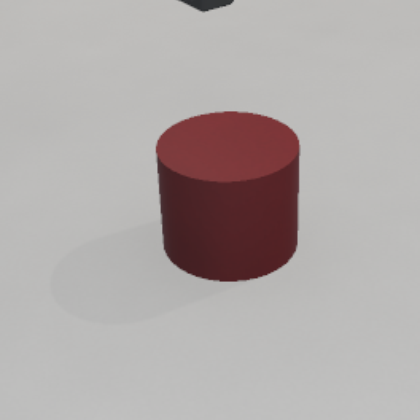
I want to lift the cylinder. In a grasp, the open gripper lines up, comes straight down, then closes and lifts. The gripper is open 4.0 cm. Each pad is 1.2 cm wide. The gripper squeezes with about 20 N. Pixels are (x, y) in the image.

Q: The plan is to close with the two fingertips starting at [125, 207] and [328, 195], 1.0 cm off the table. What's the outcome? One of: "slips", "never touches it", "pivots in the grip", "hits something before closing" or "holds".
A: holds
